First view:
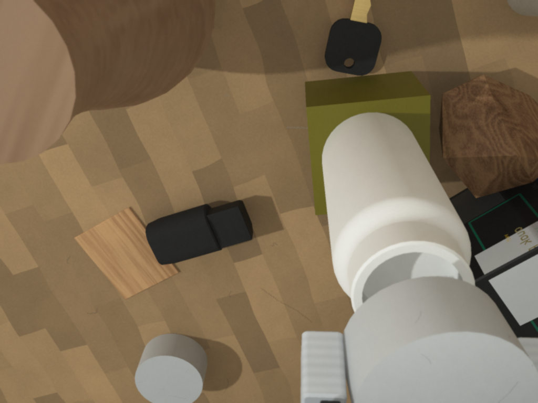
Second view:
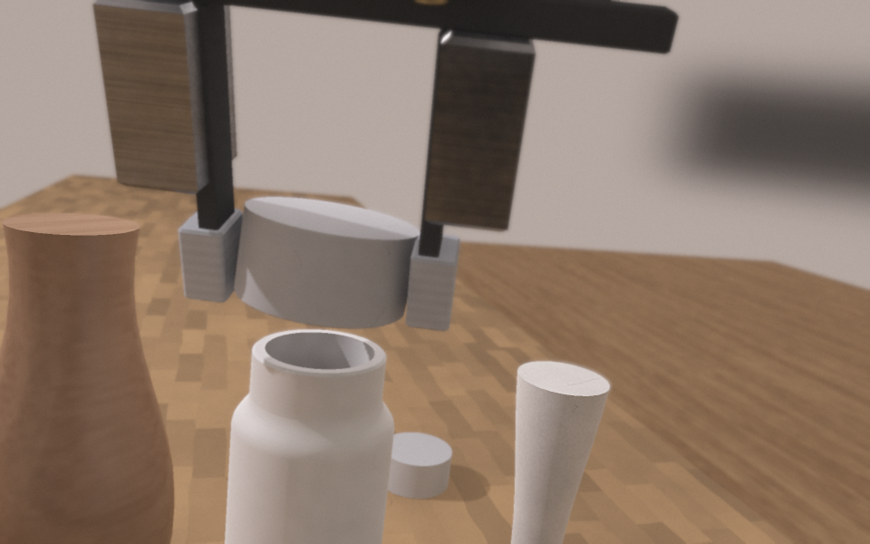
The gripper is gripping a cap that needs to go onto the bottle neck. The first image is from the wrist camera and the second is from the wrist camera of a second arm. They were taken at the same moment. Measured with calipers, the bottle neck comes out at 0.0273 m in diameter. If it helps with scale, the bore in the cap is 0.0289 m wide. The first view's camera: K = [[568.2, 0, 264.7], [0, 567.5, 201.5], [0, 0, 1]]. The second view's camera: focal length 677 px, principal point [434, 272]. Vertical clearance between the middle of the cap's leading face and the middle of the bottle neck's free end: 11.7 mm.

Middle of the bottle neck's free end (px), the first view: [412, 295]
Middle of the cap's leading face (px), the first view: [421, 342]
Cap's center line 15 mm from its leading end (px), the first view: [443, 397]
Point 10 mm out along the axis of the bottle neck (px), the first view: [421, 323]
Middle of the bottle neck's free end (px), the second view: [320, 349]
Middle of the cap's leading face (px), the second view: [321, 298]
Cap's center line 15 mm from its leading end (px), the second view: [333, 224]
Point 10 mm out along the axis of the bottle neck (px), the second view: [324, 302]
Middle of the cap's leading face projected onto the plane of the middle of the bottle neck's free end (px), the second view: [316, 354]
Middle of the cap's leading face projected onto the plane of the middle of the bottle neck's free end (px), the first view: [411, 308]
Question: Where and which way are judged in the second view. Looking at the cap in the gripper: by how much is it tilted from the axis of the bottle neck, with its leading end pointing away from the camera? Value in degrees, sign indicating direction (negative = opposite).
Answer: 2
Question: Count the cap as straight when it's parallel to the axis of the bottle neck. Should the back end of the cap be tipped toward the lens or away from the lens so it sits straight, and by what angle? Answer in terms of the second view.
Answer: Away from the lens, 2°
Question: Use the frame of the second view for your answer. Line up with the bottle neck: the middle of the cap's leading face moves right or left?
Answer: Right
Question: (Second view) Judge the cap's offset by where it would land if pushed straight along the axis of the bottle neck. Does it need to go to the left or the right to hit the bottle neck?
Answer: right
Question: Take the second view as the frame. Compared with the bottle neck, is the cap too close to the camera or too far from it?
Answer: Too close
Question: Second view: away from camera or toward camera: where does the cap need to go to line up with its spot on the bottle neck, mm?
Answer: away from camera, 3.4 mm
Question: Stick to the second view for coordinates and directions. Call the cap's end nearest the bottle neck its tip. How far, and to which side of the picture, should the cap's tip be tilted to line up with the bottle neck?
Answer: 4° to the right
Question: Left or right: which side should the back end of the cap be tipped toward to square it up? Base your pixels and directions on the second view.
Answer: Left
